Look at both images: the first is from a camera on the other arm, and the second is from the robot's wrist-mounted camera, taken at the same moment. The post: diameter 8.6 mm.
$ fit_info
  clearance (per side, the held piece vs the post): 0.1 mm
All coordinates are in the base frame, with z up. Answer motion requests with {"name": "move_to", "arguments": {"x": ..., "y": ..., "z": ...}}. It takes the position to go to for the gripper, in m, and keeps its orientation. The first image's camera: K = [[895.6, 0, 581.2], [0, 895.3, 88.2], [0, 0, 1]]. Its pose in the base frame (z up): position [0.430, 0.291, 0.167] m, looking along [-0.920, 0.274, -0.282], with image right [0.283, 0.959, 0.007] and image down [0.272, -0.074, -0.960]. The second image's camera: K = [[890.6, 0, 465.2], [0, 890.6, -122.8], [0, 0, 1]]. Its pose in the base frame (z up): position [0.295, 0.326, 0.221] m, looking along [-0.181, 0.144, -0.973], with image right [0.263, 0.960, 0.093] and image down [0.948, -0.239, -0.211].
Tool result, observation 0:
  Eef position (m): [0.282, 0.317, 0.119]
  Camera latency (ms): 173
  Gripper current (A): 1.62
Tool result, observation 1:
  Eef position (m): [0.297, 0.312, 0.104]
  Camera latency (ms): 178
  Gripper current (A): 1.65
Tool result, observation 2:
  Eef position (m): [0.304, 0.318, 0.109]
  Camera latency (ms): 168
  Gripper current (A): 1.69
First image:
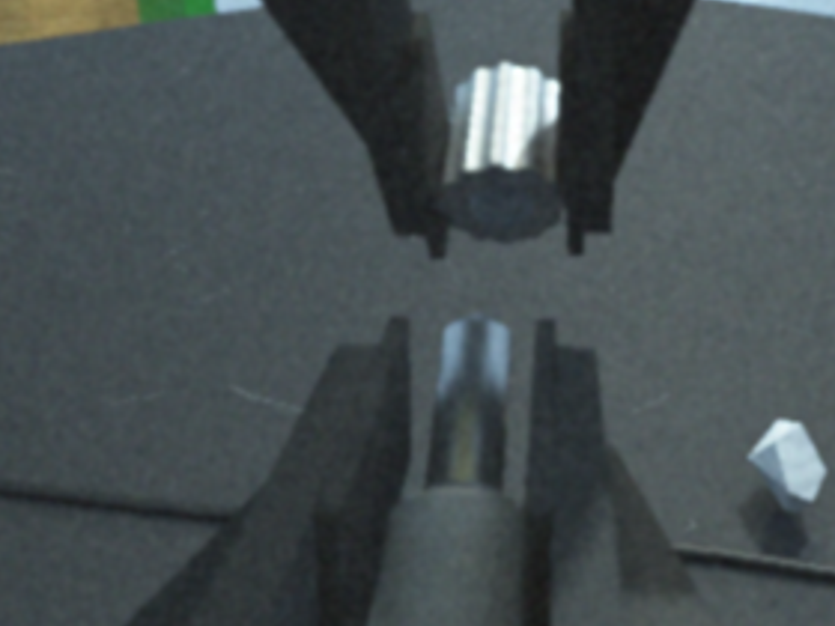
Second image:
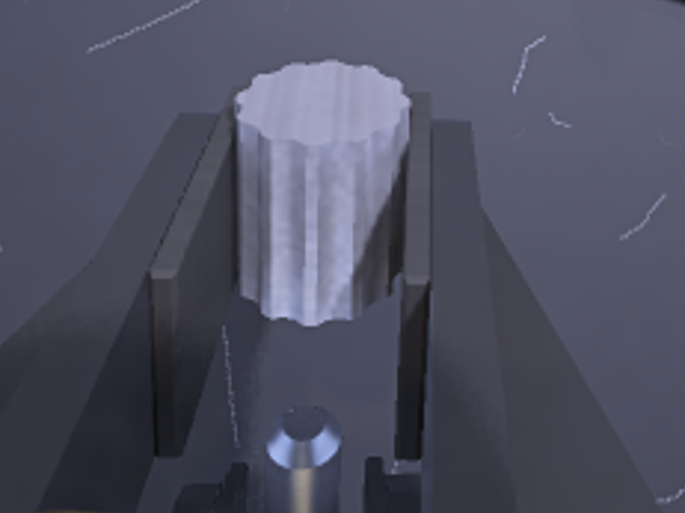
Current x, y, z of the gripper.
[0.304, 0.318, 0.109]
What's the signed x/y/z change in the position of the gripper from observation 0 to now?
[0.022, 0.001, -0.010]
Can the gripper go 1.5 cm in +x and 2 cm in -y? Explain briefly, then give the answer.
Now at [0.304, 0.318, 0.109]
Move by [0.015, -0.020, 0.000]
x: 0.304 + 0.015 = 0.319
y: 0.318 - 0.020 = 0.298
z: 0.109 + 0.000 = 0.109
=> {"name": "move_to", "arguments": {"x": 0.319, "y": 0.298, "z": 0.109}}
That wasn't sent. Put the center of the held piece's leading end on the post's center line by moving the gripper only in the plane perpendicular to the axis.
{"name": "move_to", "arguments": {"x": 0.304, "y": 0.316, "z": 0.110}}
